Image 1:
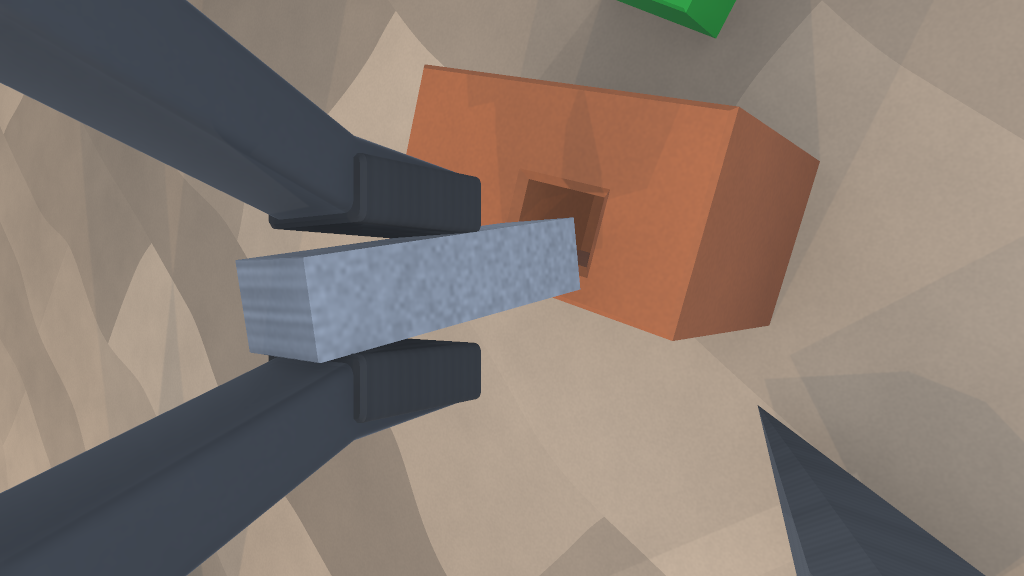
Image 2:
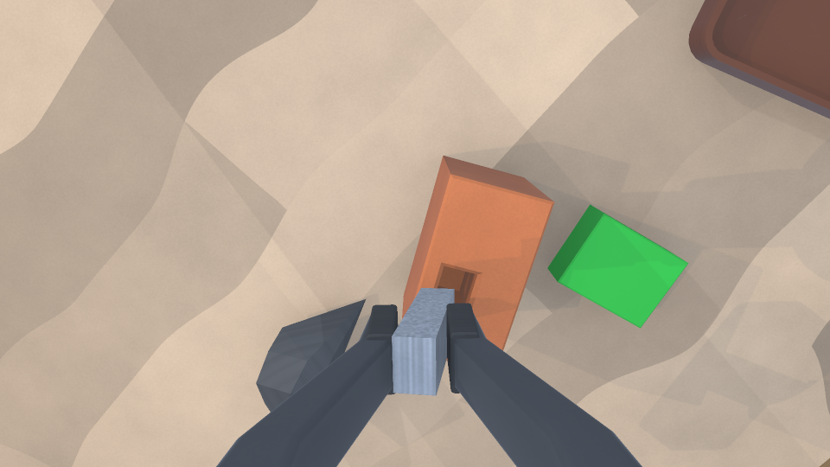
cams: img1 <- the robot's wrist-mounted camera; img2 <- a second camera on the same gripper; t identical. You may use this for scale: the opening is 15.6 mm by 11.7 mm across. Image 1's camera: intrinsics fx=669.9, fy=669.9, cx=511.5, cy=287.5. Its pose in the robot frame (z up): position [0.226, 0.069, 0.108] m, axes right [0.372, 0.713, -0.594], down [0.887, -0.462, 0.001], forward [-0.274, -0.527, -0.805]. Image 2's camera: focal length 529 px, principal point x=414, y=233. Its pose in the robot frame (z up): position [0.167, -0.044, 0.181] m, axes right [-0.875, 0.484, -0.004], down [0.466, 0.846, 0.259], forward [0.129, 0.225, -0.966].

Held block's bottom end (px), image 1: x=539, y=254
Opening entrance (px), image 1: x=552, y=221
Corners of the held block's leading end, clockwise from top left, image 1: x=501, y=222, x=574, y=217, x=580, y=289, x=508, y=288
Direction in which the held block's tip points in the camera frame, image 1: [0.66, -0.16, 0.73]
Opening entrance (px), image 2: x=454, y=292
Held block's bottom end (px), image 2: x=437, y=309
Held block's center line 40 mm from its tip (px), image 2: x=417, y=358
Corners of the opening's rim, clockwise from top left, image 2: x=444, y=267, x=477, y=276, x=464, y=317, x=431, y=309
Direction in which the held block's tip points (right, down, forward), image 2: [0.17, -0.16, 0.97]
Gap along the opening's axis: 8 mm
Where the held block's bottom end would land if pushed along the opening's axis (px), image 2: x=436, y=300
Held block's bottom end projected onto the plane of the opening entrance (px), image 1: x=566, y=256

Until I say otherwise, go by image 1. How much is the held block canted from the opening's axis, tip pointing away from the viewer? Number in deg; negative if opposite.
-4

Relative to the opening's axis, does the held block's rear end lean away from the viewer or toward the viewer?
Away

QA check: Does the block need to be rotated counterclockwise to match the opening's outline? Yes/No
No

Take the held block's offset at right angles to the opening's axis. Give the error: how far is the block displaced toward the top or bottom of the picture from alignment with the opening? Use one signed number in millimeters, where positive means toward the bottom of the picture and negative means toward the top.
+6 mm

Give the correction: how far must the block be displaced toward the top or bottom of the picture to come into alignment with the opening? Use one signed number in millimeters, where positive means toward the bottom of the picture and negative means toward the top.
-6 mm

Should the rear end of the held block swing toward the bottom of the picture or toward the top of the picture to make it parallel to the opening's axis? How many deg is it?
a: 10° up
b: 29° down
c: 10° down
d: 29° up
a

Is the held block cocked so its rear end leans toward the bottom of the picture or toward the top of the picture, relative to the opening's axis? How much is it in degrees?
Down, 10°

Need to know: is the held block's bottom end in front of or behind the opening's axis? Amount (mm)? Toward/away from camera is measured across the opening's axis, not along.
In front, 4 mm

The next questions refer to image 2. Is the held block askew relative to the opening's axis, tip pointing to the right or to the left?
Right

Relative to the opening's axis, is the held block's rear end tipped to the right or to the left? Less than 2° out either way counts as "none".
Left

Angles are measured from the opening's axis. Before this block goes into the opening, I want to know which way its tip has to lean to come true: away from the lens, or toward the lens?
Toward the lens

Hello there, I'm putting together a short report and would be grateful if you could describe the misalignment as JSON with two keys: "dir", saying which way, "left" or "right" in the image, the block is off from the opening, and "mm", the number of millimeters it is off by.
{"dir": "left", "mm": 6}
